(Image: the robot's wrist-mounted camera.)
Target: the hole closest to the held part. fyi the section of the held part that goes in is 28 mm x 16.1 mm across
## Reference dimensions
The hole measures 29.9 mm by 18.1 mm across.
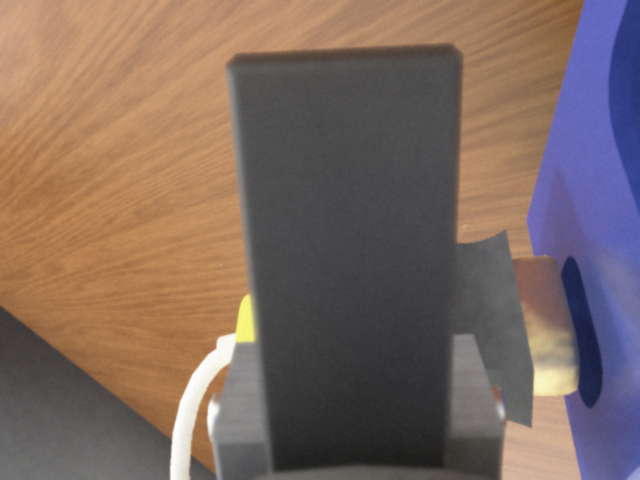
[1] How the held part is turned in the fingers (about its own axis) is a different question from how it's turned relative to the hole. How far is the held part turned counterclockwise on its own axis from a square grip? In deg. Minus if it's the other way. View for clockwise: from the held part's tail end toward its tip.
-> -23

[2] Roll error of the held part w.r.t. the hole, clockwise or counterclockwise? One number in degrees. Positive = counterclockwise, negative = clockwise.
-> 9

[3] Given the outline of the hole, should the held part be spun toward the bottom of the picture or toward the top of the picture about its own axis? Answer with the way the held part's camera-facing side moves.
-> down

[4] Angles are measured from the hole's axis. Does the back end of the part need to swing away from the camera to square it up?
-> No

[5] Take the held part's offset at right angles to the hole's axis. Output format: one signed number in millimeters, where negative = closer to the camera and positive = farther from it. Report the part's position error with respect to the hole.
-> -1.7

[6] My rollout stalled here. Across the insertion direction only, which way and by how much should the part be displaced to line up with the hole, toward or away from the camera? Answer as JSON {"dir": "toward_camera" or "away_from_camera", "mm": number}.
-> {"dir": "away_from_camera", "mm": 1.7}

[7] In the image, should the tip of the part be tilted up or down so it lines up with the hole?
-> down

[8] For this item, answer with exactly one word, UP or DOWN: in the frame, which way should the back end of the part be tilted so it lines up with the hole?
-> UP

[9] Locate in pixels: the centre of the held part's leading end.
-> x=563, y=321

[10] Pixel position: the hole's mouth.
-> x=578, y=330

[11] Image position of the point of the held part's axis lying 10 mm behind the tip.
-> x=511, y=325

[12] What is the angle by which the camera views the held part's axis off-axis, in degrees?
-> 81 degrees

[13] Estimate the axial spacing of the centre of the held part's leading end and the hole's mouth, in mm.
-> 3.2 mm

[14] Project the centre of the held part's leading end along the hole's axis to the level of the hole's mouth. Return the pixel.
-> x=580, y=321

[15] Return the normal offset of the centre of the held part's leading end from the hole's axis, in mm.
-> 2.4 mm
